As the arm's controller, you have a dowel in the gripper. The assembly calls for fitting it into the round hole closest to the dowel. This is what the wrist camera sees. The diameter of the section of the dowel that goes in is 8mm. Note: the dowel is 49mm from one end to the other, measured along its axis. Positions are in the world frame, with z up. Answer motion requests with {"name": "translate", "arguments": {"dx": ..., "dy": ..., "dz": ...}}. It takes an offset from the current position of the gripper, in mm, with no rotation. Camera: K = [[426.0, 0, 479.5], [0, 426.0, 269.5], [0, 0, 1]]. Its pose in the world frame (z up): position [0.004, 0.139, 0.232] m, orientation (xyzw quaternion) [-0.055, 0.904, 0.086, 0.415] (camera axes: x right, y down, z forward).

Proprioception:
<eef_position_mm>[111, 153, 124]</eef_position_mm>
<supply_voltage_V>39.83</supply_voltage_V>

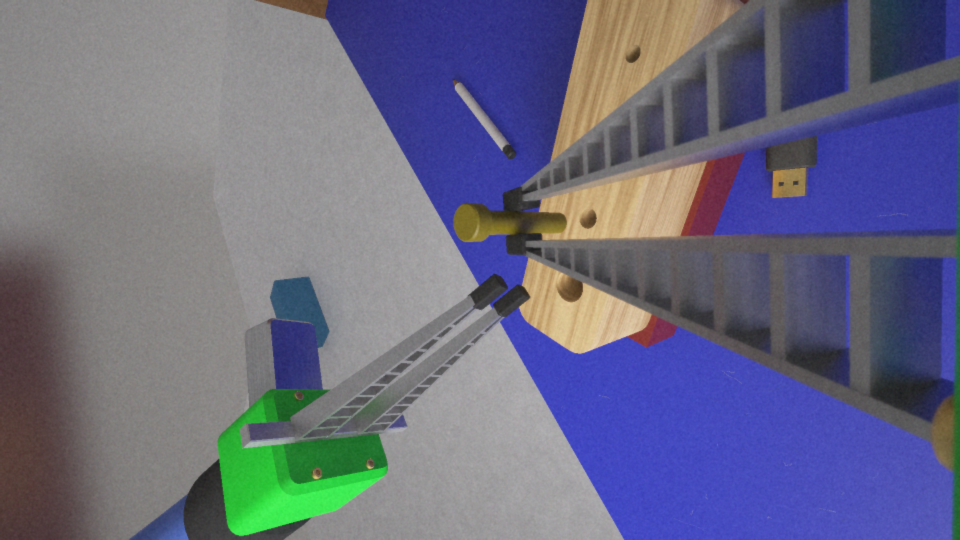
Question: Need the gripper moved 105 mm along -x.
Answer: {"name": "translate", "arguments": {"dx": -105, "dy": 0, "dz": 0}}

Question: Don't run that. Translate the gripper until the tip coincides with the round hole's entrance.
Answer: {"name": "translate", "arguments": {"dx": 3, "dy": -1, "dz": -23}}
